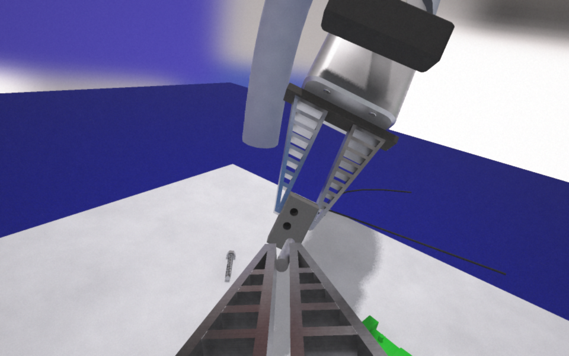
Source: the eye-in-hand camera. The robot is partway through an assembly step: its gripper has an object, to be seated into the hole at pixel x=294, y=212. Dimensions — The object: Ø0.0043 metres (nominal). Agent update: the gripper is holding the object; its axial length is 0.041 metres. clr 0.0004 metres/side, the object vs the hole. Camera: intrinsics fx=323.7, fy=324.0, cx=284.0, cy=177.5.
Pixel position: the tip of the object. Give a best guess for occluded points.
[290, 243]

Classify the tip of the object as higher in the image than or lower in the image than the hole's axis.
lower

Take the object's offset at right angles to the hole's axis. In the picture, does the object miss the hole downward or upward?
It misses downward in the picture.

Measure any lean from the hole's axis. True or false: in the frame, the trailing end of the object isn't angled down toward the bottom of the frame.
True

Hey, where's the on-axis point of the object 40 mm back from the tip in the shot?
[281, 264]

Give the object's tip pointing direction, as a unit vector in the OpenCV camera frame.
[0.08, 0.03, 1.00]

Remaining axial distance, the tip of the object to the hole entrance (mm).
Hard to tell from nearly end-on: about 40 to 61 mm. A look from the side would settle it.

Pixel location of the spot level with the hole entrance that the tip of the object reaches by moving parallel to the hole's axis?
[290, 217]

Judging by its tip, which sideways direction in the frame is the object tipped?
Right

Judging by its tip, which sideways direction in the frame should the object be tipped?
Left
